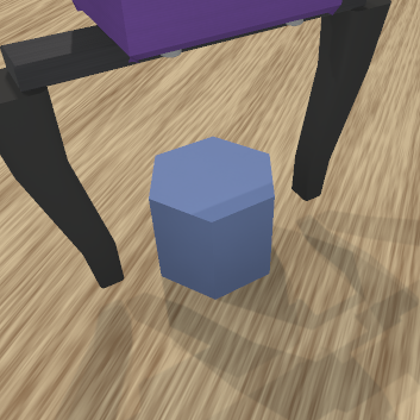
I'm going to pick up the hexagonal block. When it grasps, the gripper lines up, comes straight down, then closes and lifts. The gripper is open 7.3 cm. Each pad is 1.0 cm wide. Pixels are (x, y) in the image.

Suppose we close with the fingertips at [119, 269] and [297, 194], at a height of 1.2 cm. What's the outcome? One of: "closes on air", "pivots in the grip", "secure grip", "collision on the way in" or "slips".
secure grip
